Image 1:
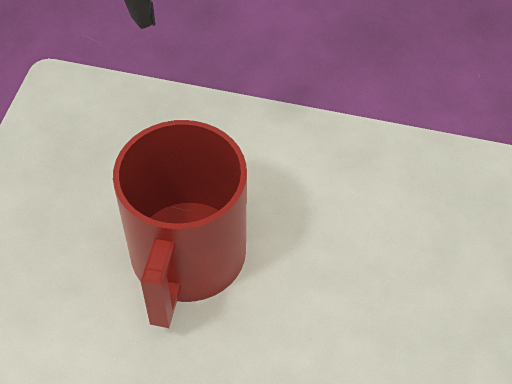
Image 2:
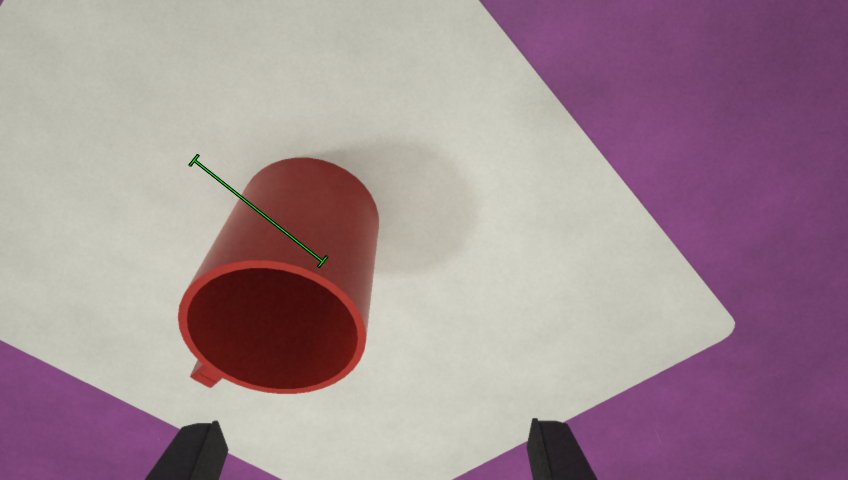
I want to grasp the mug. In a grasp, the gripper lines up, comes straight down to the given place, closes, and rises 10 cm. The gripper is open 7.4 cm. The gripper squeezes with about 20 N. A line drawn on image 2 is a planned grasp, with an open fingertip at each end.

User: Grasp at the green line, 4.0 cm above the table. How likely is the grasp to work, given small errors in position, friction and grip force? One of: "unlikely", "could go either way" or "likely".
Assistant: likely
